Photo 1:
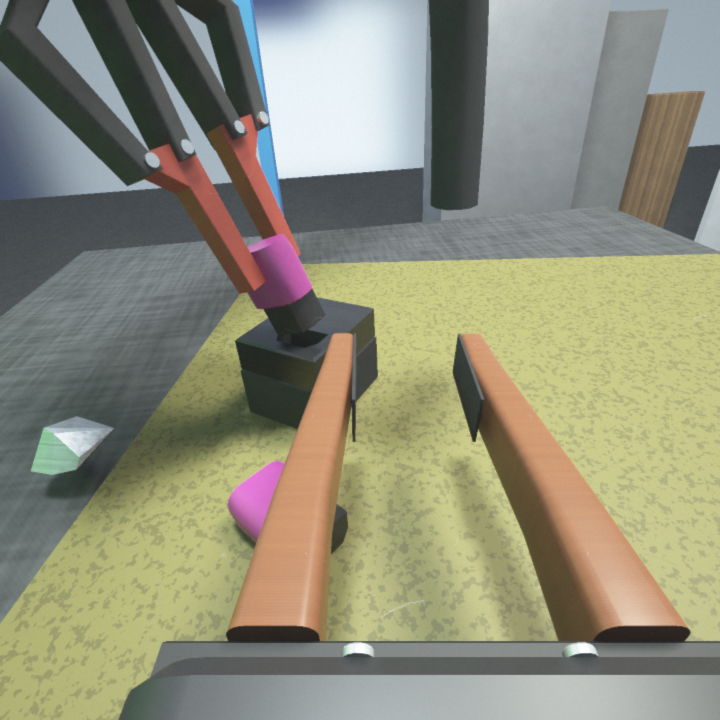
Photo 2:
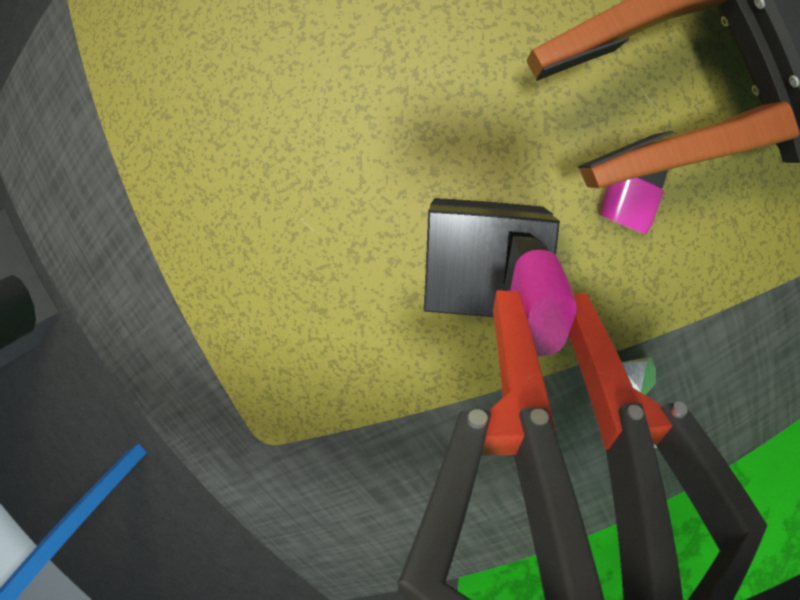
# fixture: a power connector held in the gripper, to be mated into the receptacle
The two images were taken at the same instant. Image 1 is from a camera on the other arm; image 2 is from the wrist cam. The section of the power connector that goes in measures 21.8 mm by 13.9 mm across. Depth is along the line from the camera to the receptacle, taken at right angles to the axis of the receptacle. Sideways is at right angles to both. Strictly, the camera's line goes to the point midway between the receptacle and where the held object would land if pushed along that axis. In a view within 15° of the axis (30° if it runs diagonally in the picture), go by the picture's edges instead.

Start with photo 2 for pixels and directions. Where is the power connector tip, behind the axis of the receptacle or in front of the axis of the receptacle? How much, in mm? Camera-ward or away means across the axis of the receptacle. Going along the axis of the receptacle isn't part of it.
in front, 1 mm
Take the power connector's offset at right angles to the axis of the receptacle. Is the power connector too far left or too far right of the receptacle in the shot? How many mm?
Right, 1 mm
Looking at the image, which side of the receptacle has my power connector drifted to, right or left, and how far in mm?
Right, 1 mm
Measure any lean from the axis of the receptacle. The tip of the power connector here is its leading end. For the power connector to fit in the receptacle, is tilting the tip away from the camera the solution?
Yes
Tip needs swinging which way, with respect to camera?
Away from the camera.
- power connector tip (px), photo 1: (299, 325)
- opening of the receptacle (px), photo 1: (299, 336)
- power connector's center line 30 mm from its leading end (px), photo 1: (266, 265)
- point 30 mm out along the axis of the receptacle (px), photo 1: (290, 274)
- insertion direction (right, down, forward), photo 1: [0.05, 0.84, 0.53]
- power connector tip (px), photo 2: (525, 260)
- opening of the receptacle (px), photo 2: (523, 259)
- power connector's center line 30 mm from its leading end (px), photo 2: (543, 310)
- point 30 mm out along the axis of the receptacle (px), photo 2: (534, 281)
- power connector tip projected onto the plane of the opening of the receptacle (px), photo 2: (523, 257)
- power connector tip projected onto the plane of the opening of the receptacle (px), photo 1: (300, 337)
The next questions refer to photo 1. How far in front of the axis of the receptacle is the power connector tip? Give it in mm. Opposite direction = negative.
1
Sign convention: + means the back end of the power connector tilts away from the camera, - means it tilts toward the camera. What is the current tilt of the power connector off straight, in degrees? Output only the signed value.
+7
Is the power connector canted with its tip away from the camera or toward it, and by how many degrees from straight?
Tip toward the camera, 7°
